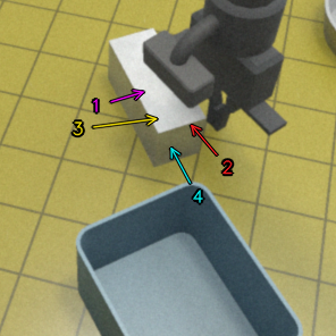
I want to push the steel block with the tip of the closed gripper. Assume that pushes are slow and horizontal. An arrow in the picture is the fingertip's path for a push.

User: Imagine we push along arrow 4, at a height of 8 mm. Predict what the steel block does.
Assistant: It slides along with almost no turn.
